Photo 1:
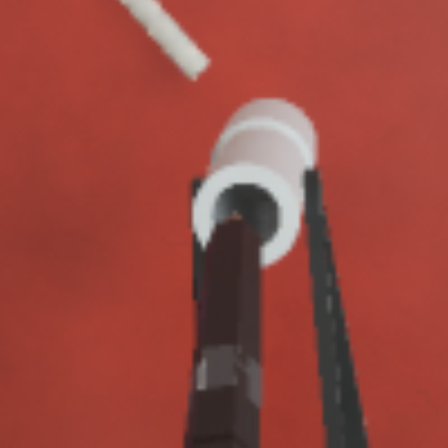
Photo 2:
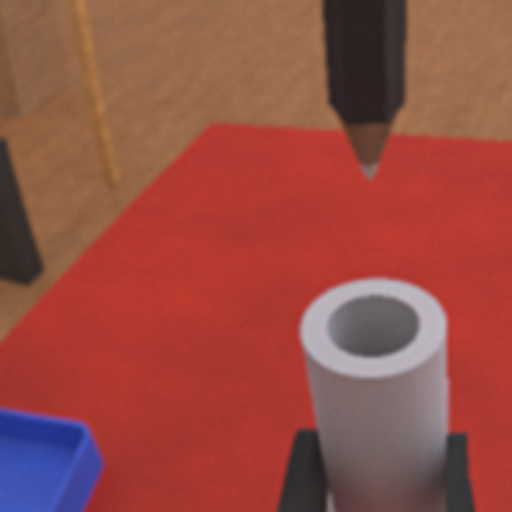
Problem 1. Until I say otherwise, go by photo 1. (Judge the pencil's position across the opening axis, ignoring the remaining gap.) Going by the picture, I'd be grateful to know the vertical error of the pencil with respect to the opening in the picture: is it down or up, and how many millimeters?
Up, 5.1 mm
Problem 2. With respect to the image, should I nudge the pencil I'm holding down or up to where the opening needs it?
down
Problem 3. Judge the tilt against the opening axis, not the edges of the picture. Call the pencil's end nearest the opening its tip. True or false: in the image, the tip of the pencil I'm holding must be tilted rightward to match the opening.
True
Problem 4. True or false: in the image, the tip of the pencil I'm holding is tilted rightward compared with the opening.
False
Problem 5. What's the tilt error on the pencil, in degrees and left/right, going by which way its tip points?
3° left
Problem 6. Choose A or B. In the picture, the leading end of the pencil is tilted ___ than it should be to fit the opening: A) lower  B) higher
B
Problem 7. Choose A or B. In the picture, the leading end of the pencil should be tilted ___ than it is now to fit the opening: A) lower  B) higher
A
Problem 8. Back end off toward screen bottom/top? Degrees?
Toward screen bottom, 9°
